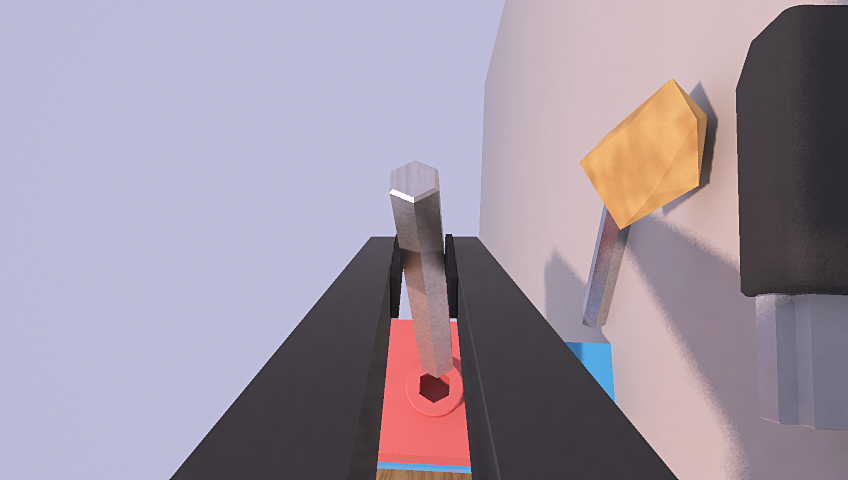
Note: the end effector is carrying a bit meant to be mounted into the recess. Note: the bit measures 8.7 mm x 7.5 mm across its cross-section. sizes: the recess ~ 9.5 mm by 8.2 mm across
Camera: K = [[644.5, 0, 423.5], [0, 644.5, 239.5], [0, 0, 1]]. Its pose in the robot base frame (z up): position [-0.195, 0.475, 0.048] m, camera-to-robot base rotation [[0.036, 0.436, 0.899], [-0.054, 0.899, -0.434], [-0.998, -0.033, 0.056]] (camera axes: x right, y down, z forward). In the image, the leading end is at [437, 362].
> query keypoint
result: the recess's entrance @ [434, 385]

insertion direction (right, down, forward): [0.04, 0.44, 0.90]
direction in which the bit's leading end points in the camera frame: [0.07, 0.57, 0.82]
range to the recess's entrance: 18.2 cm
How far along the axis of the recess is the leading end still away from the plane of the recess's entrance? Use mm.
Hard to tell from nearly end-on: roughly 19 to 38 mm. A side view would settle it.
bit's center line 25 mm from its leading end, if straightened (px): [435, 329]
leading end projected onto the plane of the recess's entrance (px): [438, 385]
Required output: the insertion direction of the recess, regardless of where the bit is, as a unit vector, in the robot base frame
[1.00, 0.00, 0.00]
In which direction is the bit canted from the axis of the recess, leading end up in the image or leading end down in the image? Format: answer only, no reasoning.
down
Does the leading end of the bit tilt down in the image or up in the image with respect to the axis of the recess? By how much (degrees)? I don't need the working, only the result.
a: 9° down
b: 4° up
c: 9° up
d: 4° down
a
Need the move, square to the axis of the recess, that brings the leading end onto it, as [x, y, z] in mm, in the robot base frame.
[0.0, 0.2, 1.2]
